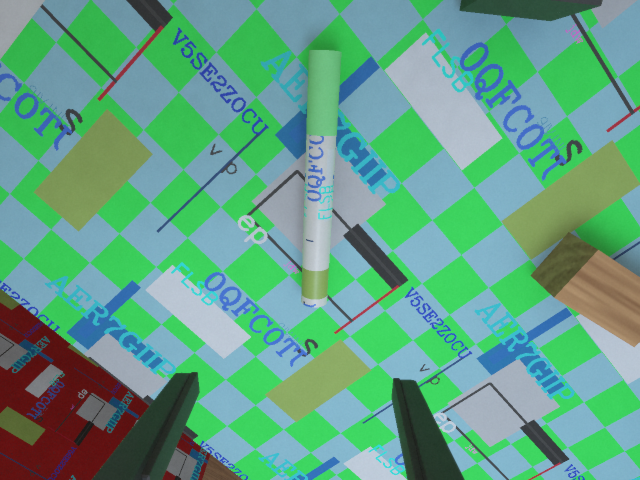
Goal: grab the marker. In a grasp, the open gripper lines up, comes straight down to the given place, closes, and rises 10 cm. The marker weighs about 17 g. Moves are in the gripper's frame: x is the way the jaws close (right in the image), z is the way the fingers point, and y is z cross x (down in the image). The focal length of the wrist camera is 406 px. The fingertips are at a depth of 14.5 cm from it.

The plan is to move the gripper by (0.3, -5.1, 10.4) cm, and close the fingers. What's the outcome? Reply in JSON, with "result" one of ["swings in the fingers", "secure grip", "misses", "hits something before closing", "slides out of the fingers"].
{"result": "secure grip"}

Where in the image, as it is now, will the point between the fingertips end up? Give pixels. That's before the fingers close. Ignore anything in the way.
(315, 182)

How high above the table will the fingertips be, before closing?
0.8 cm

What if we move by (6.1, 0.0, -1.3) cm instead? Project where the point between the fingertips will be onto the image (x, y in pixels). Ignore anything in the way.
(479, 416)

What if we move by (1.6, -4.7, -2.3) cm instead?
(346, 300)

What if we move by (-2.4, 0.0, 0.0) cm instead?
(229, 382)

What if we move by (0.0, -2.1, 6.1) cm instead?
(305, 262)

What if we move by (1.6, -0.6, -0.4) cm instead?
(341, 379)

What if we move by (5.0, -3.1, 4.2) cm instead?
(420, 261)

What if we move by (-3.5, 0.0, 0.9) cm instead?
(205, 365)

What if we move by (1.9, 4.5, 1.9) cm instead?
(341, 439)
